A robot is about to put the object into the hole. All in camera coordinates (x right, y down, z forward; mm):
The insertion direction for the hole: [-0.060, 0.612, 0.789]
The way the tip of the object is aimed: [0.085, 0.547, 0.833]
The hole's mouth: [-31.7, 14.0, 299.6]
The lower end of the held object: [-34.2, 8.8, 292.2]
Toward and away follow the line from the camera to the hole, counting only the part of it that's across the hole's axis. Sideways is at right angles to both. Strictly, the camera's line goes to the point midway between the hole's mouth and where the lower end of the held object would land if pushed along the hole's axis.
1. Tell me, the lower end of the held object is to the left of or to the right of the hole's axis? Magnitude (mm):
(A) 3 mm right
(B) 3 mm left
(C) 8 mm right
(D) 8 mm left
B
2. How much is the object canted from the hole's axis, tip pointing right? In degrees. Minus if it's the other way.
9
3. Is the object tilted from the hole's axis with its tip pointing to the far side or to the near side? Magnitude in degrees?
Far side, 4°
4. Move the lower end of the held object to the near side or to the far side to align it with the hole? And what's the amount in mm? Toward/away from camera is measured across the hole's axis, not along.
0 mm
